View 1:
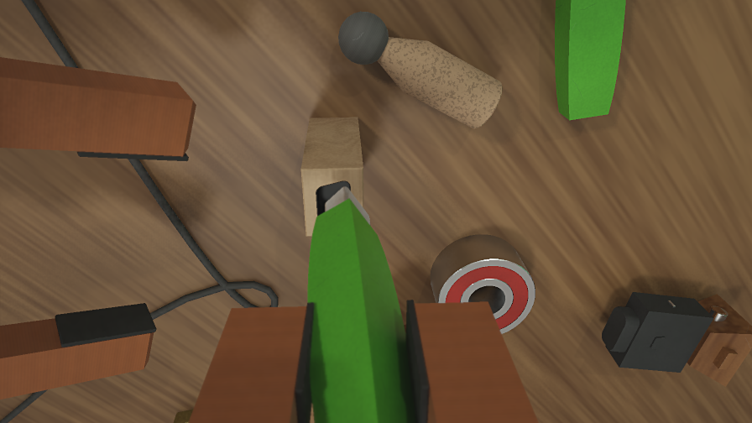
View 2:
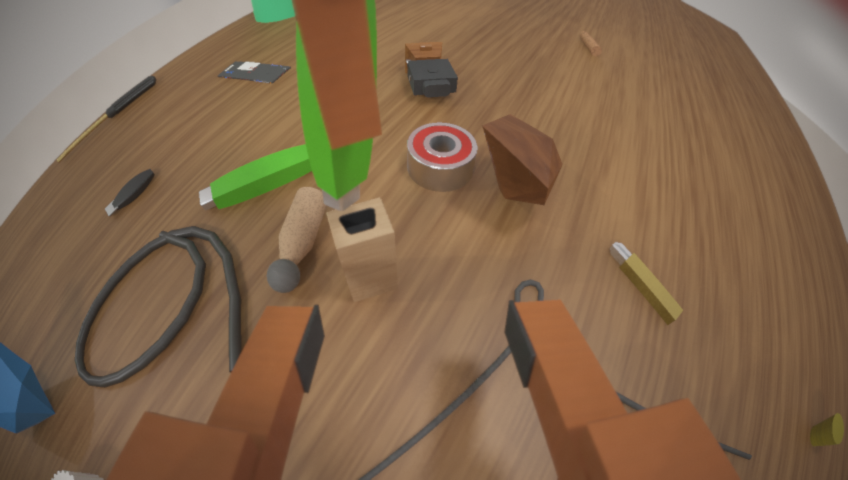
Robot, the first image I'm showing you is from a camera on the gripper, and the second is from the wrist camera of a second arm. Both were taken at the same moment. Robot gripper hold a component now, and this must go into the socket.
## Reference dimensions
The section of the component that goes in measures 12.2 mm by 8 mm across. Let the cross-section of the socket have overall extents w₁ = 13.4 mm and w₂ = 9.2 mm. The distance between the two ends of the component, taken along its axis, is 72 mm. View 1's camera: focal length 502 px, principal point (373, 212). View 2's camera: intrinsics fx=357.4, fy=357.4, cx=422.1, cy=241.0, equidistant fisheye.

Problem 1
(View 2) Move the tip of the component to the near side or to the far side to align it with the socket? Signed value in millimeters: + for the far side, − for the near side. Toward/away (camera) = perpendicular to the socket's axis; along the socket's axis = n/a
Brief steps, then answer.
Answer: View 2: tip at (343, 199), socket at (359, 221)
View 1: tip at (345, 208), socket at (333, 203)
Let g be the gap along the axis, d the offset away from view 2's camera, and s the offset to the right in view 2
s ≈ -3.9 mm
In view 2 it looks 8.3 mm out along the axis: 0.6 g + 0.8 d + 0.02 s = 8.3
In view 1 it looks 3.1 mm across the axis (right is positive): 1.0 d - 0.03 s = 3.1
Solving: g = 10.0 mm, d = 3.0 mm
So: -3.0
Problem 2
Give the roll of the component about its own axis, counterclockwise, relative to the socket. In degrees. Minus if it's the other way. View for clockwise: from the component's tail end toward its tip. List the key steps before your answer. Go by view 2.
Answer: Across its tip, its midline runs from (331, 208) to (355, 191)
Matched to the socket, that would run from (327, 203) to (359, 196)
So it's rolled about 31° counterclockwise
So: 31
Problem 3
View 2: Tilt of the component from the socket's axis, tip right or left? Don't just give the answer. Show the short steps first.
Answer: Tip at (343, 199)
20 mm back along its center line: (340, 154)
If it were straight, that would be at (334, 157)
The difference has a component of 6.5 px right
At about 3.29 px/mm, that's 6.5 / 3.29 = 2.0 mm
Its tail end leans asin(2.0 / 20) = 6° that way, so its tip points left
So: Left
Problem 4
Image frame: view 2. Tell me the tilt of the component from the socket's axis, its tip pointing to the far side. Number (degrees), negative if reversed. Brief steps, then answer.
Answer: If it were straight, the component would be seen about 41° from end-on
It's seen about 44° from end-on
Its tail end leans 44 - 41 = 3° to the far side, so its tip points to the near side
So: -3
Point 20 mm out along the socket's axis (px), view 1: (333, 240)
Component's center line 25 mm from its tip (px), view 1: (352, 269)
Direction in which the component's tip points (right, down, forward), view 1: [-0.10, -0.56, 0.82]
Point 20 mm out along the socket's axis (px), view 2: (352, 183)
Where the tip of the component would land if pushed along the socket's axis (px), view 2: (347, 217)
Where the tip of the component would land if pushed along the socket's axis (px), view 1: (345, 191)
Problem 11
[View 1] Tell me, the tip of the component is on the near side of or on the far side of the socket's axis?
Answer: Near side
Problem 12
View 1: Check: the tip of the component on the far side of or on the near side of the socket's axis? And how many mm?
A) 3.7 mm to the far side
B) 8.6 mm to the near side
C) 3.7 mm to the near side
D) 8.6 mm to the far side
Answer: C
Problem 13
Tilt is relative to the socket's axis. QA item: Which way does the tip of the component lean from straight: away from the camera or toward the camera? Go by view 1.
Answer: The tip leans 6° toward the camera.
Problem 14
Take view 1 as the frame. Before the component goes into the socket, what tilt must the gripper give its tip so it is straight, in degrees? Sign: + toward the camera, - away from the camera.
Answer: -6°
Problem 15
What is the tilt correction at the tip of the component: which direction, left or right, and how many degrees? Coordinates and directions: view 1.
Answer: Right, 3°
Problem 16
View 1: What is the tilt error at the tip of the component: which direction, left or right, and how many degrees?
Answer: Left, 3°
